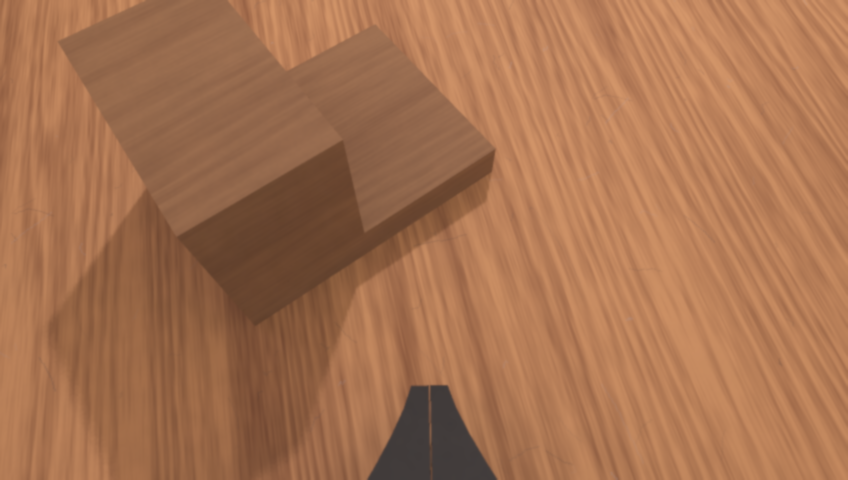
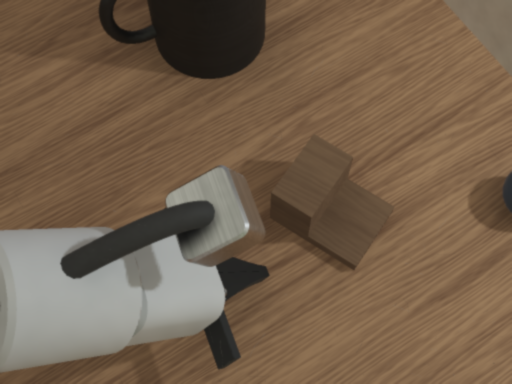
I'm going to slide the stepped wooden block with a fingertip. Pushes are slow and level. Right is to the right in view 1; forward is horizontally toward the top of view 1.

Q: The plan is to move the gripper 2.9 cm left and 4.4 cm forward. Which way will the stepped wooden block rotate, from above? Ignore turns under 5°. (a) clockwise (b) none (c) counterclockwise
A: b

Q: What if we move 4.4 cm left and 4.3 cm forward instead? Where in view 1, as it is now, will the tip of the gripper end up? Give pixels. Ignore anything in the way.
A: (244, 218)

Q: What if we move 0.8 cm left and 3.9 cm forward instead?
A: (392, 230)
